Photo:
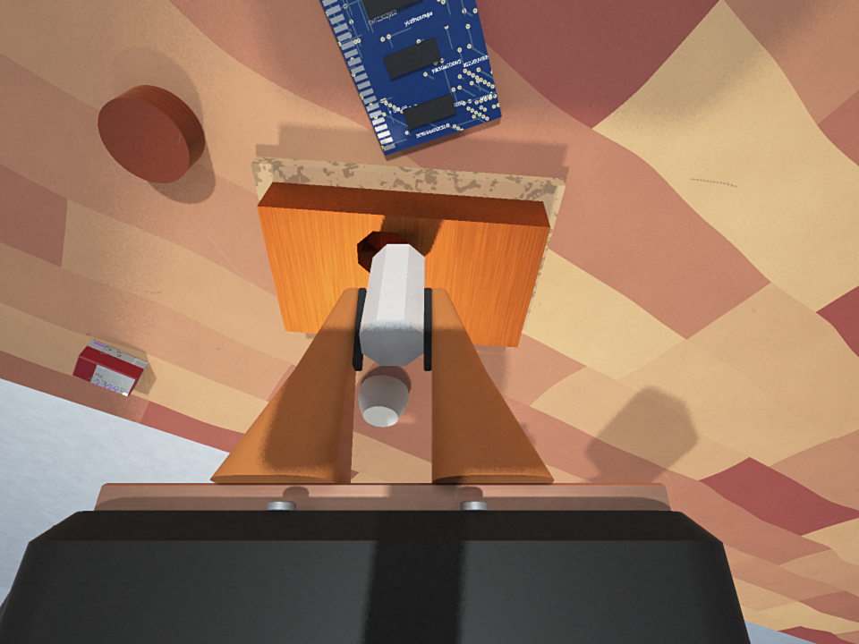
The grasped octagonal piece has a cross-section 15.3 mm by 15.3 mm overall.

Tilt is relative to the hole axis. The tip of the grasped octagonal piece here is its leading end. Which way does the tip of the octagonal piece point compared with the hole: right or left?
Left

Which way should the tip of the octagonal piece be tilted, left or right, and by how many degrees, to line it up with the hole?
Right, 2 degrees

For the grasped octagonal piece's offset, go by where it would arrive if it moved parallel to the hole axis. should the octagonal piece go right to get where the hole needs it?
no

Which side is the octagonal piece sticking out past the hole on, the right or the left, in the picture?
right

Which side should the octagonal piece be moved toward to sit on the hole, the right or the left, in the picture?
left

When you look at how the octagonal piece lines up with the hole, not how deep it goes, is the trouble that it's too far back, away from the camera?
No

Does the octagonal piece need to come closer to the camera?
No.

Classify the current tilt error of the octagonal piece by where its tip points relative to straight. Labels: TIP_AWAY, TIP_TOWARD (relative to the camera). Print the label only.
TIP_AWAY

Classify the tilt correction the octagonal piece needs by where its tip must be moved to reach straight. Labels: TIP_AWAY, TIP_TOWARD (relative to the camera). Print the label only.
TIP_TOWARD
